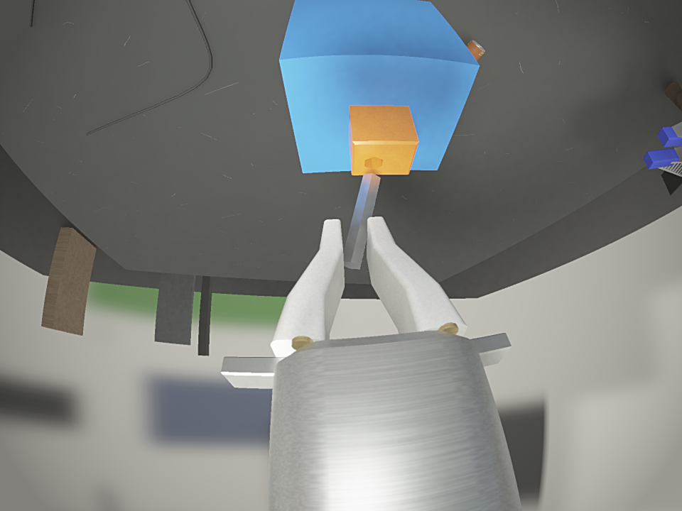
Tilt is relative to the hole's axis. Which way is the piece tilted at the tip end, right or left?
Right
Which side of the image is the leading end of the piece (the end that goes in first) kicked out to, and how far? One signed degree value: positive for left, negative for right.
-16°
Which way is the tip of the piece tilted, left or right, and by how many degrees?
Right, 16 degrees
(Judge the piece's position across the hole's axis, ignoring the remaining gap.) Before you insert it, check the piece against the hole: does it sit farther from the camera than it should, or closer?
Farther
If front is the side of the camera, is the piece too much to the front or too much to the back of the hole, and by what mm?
Too much to the back, 3.4 mm.
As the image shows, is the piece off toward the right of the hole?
No
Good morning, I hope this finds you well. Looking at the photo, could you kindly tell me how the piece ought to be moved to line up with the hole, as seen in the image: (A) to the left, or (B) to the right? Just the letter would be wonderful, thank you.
B
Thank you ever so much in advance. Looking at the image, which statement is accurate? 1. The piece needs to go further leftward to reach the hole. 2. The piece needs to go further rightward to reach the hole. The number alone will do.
2
